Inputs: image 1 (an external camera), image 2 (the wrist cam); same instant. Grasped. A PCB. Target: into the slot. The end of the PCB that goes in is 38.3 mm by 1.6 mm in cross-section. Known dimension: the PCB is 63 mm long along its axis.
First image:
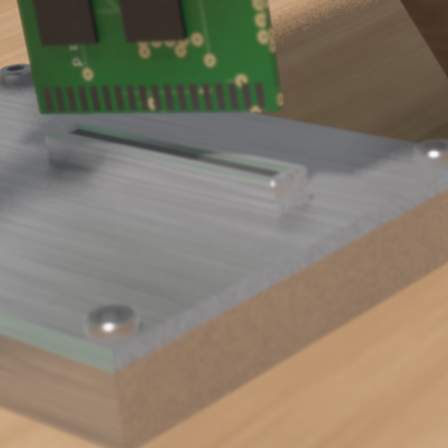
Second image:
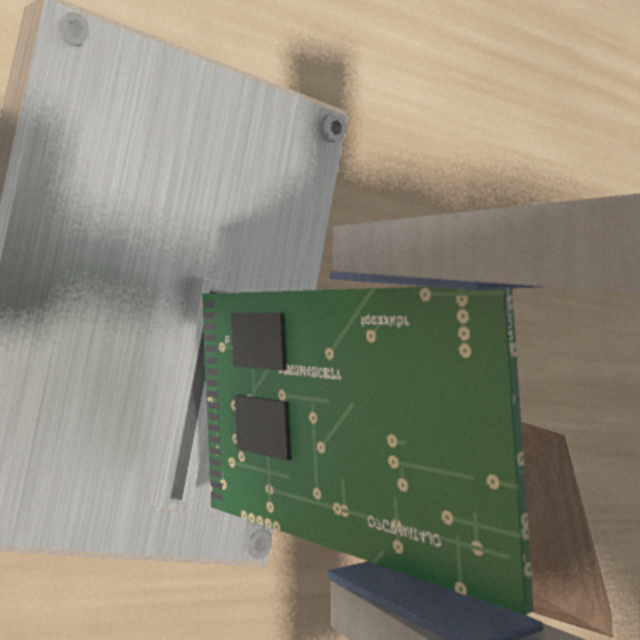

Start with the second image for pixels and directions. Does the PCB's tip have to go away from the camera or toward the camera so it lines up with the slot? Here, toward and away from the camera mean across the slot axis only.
away
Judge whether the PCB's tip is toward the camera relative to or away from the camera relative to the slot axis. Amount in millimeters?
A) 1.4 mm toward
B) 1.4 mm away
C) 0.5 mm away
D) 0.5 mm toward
A
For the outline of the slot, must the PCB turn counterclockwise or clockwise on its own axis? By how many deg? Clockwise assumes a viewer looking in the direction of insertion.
clockwise, 13°
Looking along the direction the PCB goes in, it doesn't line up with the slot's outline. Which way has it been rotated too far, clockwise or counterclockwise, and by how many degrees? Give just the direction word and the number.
counterclockwise 13
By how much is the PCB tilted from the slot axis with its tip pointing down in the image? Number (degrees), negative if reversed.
5
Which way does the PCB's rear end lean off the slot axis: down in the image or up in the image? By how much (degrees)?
up, 5°
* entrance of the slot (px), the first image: x=168, y=148
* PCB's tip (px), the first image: x=157, y=111
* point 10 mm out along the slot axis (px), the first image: x=160, y=77
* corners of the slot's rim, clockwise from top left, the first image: x=64, y=130, x=77, y=124, x=284, y=168, x=271, y=174
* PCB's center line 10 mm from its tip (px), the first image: x=144, y=39
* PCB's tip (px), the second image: x=209, y=399
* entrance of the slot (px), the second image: x=198, y=395
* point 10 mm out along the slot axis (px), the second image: x=229, y=404
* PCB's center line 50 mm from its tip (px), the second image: x=432, y=433
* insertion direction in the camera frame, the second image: [-0.47, -0.01, 0.88]
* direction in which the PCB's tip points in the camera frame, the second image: [-0.49, 0.08, 0.87]
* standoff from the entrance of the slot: 5.7 mm
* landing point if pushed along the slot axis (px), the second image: x=192, y=393
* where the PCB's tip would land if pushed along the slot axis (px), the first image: x=161, y=151
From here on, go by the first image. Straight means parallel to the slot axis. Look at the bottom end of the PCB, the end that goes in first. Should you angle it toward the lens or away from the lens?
away
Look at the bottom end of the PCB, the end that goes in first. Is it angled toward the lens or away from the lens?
toward
